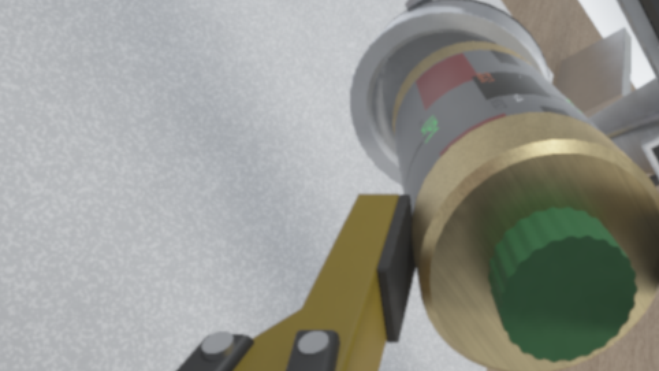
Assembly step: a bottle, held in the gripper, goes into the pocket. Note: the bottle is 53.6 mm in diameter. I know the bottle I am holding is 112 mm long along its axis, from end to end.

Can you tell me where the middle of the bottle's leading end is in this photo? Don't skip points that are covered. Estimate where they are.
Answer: [472, 117]
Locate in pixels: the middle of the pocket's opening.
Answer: [450, 110]
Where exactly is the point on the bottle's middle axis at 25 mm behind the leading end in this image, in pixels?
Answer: [485, 142]
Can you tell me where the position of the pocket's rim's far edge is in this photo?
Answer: [431, 178]
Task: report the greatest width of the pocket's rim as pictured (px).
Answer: 159 px
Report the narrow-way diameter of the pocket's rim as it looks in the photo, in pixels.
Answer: 146 px
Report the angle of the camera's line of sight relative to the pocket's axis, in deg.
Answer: 22 degrees
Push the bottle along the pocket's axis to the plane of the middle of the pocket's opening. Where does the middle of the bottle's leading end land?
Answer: [474, 110]
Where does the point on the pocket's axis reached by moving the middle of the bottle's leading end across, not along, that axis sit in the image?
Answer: [448, 118]
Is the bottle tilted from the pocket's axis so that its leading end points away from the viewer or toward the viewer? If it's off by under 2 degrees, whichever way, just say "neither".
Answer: Away
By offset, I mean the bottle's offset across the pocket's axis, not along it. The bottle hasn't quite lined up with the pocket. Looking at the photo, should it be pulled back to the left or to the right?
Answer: It should be pulled back to the left.
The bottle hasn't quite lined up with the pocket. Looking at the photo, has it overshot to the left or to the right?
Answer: It has overshot to the right.
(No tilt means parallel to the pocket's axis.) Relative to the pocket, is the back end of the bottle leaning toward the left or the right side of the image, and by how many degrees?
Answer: Toward the right side, 13 degrees
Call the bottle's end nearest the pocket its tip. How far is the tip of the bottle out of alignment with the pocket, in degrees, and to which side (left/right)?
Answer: 13 degrees, left
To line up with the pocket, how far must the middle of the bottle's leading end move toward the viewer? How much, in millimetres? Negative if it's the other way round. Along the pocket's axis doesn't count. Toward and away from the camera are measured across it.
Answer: -2.5
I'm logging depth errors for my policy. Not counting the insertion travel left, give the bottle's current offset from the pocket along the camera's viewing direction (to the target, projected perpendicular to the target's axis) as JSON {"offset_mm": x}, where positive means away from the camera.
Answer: {"offset_mm": -2.5}
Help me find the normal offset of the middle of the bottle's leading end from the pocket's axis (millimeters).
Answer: 8.3 mm
